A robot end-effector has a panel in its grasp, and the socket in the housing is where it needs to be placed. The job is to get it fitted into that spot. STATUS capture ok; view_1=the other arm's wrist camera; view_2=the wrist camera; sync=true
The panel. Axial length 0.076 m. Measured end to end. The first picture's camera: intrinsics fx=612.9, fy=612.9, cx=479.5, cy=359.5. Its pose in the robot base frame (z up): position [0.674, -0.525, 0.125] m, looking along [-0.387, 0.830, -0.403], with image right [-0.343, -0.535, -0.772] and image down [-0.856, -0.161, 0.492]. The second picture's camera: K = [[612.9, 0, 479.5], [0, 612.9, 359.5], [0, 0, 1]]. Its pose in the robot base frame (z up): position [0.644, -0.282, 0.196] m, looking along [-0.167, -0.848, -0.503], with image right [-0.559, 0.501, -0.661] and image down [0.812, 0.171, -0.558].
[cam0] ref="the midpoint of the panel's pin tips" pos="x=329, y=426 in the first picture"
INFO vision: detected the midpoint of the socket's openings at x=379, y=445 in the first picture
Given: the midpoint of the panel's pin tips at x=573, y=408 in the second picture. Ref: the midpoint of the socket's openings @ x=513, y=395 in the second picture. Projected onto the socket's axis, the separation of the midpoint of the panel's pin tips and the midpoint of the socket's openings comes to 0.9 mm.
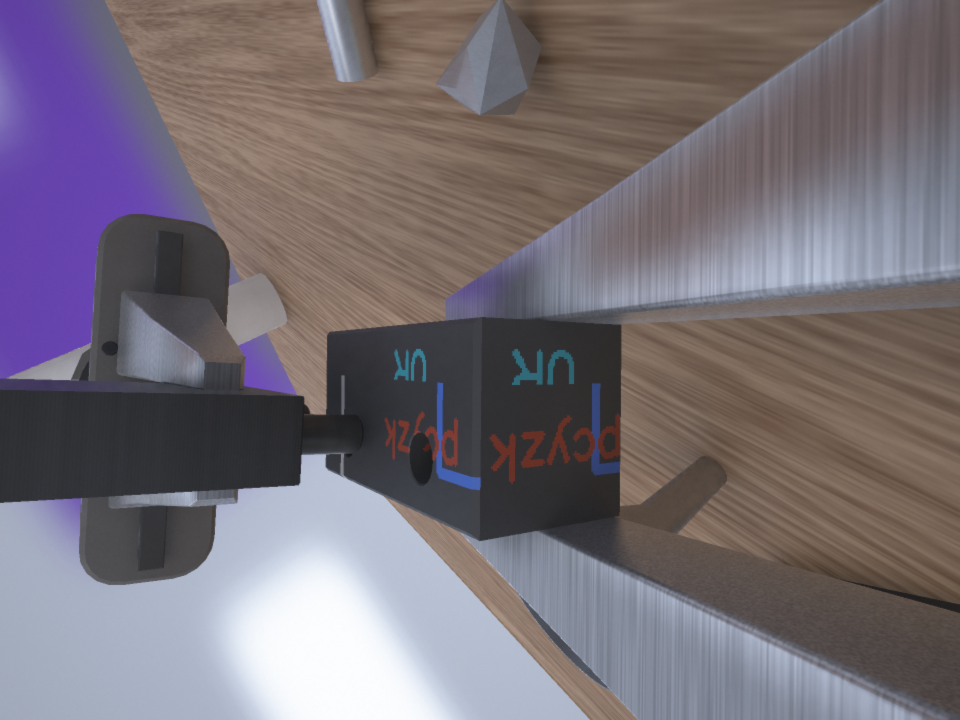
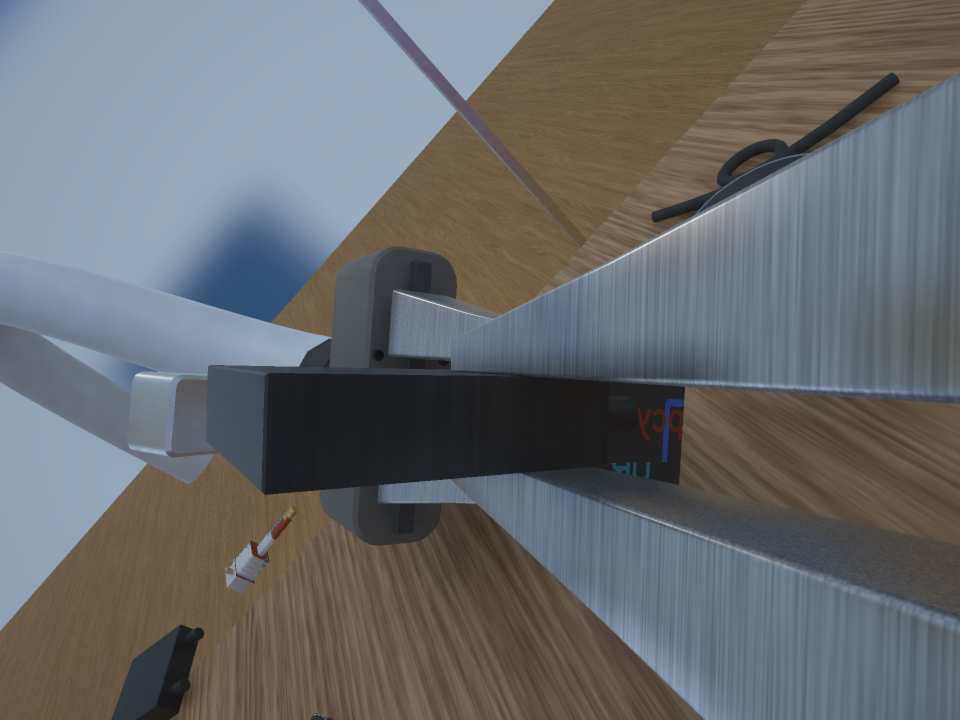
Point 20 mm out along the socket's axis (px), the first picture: x=275, y=453
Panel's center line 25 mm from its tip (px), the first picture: x=213, y=426
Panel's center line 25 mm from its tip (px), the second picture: x=482, y=410
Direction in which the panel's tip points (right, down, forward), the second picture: [0.85, 0.03, 0.52]
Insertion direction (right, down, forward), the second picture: [0.85, 0.07, 0.52]
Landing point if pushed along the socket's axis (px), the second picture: x=576, y=408
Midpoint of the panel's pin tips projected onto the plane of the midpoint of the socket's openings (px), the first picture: x=333, y=426
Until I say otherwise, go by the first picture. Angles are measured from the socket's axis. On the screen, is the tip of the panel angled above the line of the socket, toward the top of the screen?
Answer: No
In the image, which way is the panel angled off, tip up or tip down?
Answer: Tip down
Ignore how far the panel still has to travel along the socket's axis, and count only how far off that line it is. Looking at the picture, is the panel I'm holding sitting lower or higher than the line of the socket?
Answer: higher
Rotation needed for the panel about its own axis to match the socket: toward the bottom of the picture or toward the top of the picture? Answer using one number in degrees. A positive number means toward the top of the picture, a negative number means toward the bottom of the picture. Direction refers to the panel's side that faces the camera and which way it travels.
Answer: 0
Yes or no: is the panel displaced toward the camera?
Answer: No
